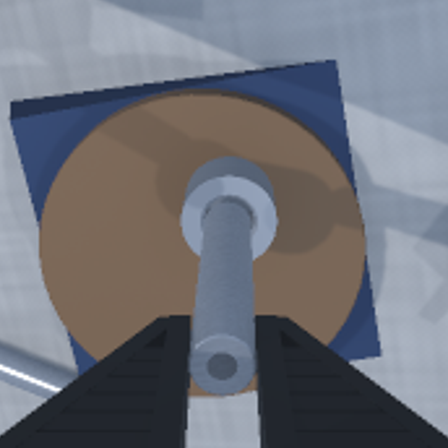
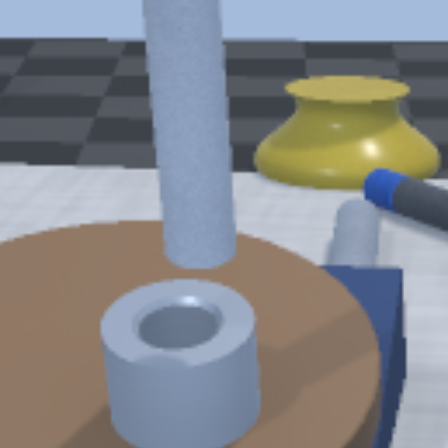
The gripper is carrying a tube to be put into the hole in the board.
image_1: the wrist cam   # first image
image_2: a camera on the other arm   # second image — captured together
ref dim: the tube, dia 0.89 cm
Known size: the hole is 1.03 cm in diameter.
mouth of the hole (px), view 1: (229, 221)
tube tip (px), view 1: (227, 224)
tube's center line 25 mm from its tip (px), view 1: (225, 279)
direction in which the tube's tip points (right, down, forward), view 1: [0.02, -0.28, 0.96]
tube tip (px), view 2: (201, 249)
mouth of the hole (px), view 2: (177, 322)
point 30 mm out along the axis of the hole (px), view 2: (158, 122)
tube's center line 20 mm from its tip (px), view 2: (190, 111)
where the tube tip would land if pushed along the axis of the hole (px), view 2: (207, 326)
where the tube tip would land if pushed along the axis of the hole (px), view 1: (228, 203)

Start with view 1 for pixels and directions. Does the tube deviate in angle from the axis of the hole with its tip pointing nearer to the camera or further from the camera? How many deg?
0 degrees

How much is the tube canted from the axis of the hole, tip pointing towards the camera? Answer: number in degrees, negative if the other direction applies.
0

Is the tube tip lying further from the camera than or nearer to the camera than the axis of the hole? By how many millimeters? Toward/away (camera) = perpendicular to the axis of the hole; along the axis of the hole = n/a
4.0 mm nearer

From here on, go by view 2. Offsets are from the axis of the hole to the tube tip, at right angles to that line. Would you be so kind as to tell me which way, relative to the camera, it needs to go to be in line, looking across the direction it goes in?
Away from the camera

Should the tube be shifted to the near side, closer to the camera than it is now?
No
